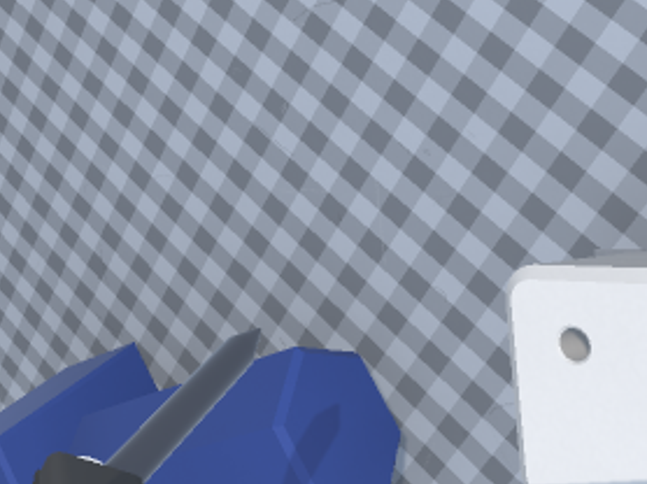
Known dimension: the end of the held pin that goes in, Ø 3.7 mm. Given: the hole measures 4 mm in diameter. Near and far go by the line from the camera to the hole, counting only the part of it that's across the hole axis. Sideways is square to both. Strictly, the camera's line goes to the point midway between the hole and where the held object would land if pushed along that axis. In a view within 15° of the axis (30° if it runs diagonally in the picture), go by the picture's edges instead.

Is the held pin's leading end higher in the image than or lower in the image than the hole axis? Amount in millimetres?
8.0 mm higher

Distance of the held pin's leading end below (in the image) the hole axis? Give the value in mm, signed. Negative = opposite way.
-8.0

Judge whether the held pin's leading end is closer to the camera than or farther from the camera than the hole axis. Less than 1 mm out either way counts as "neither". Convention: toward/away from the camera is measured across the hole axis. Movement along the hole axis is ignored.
Farther

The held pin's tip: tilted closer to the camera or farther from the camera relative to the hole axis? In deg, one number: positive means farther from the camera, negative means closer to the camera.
9

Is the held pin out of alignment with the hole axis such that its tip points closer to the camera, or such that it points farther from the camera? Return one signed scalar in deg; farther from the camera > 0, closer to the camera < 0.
9

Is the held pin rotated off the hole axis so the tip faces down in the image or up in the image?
Up

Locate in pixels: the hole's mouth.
(573, 345)

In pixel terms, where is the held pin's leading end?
(259, 330)

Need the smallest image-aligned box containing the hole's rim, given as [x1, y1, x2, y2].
[558, 328, 588, 361]

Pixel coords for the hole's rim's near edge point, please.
(587, 342)

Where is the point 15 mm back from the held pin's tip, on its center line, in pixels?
(199, 394)

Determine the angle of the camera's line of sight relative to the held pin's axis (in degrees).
36

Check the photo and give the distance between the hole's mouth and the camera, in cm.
18.4 cm

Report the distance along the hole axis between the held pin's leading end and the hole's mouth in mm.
44.4 mm

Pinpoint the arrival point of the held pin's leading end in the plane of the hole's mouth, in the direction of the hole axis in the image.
(468, 298)

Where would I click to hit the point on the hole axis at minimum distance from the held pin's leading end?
(369, 390)
